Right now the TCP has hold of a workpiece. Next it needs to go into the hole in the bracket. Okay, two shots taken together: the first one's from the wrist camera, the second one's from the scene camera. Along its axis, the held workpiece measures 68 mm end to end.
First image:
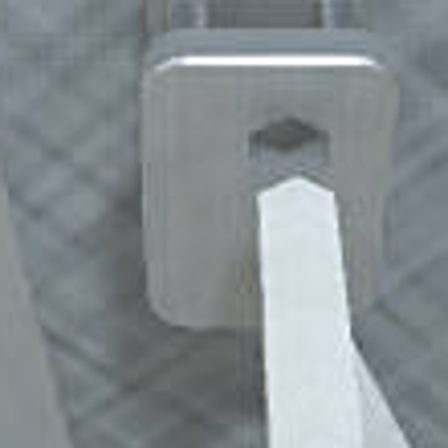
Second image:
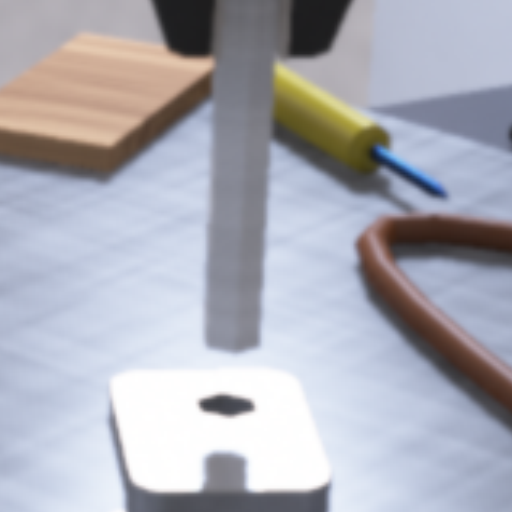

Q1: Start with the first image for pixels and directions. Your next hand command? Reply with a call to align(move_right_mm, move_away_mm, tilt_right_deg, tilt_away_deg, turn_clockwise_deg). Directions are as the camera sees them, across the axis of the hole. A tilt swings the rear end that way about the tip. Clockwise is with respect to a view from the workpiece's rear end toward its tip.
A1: align(-0.2, 0.0, 0, 0, 0)
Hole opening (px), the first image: (288, 152)
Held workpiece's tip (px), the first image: (295, 210)
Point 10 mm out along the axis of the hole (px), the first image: (293, 205)
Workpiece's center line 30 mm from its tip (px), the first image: (311, 405)
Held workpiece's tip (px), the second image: (231, 342)
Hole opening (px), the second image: (226, 405)
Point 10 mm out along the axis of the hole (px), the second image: (229, 347)
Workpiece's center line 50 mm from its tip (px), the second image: (245, 33)
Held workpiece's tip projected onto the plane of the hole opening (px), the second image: (228, 405)
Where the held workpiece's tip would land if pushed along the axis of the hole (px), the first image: (290, 152)

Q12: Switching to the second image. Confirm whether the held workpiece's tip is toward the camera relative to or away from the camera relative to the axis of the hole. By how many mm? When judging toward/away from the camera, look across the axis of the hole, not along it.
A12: 0 mm
